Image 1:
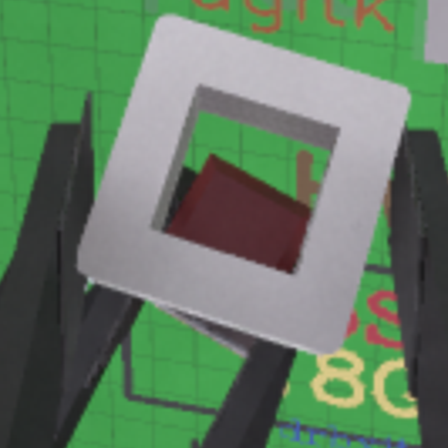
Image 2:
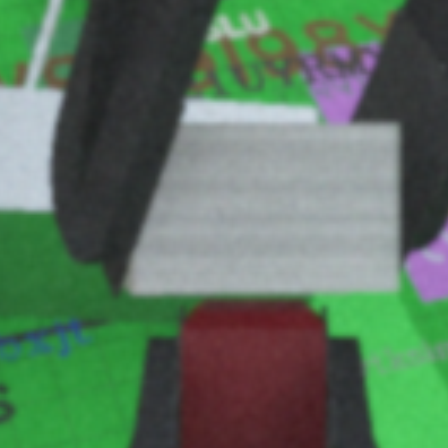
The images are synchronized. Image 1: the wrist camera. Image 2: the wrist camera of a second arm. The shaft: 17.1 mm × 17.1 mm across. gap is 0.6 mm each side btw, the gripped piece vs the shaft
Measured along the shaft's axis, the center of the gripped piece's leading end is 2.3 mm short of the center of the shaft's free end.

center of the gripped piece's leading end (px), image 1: (244, 196)
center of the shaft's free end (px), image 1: (235, 237)
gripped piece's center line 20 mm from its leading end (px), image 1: (246, 178)
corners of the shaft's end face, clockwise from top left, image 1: (216, 170), (301, 217), (254, 307), (167, 257)
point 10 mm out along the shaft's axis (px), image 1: (234, 230)
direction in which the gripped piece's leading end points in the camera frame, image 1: [-0.02, 0.34, 0.94]
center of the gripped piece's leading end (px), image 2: (242, 282)
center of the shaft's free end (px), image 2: (253, 304)
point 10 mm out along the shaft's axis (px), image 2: (253, 224)
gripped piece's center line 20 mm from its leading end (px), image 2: (244, 127)
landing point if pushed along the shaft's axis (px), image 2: (242, 300)
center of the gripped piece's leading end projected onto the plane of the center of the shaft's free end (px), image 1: (244, 198)

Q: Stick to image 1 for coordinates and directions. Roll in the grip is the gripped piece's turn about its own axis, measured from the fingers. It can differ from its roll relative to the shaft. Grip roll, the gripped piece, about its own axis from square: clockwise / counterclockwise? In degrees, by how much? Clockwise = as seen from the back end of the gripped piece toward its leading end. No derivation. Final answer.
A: clockwise, 16.4 degrees

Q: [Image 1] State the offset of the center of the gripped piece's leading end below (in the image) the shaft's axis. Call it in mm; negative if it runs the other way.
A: -5.1

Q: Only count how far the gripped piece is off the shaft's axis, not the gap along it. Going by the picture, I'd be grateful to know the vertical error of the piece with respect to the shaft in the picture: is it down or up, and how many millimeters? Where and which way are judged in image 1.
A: Up, 5.1 mm

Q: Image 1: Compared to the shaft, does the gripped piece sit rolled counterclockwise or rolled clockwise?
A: counterclockwise

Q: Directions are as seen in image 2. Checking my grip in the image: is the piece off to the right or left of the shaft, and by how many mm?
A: Left, 1.3 mm
